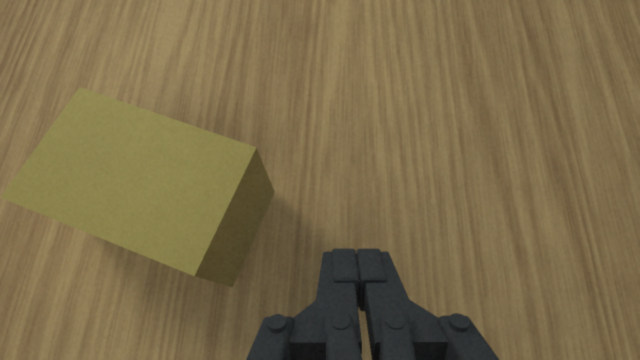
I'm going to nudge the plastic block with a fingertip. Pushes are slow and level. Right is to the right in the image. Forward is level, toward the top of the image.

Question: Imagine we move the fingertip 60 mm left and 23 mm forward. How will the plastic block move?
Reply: It slides along with almost no turn.

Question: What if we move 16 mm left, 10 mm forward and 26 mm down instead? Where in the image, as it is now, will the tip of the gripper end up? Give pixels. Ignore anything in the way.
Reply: [309, 247]

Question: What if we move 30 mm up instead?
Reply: [364, 247]

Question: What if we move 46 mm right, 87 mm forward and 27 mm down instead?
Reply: [439, 86]
